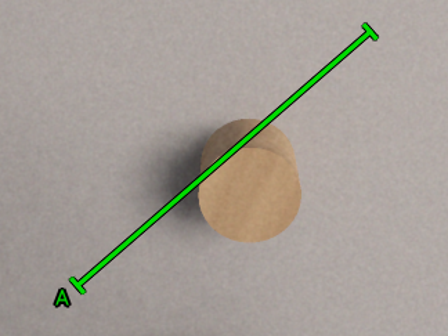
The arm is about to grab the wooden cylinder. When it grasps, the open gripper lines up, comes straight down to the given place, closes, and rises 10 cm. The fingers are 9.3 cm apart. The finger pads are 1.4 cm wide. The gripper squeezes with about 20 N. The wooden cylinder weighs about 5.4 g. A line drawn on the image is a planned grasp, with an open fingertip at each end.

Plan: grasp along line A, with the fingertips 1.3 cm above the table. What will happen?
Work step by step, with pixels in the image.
Open fingertips: (77, 285) and (370, 31)
Way in: clear.
The fingers overlap it by 0.8 cm from their tips.
Width at the pads: 2.3 cm
Once gripped, the pads press on it about 5° from head-on.
Weight: about 5.4 g
Center of mass: (249, 179), 0.7 cm horizontally from the middle of where it's gripped
The pads can hold that.
Answer: It's held firmly, and lifts cleanly.
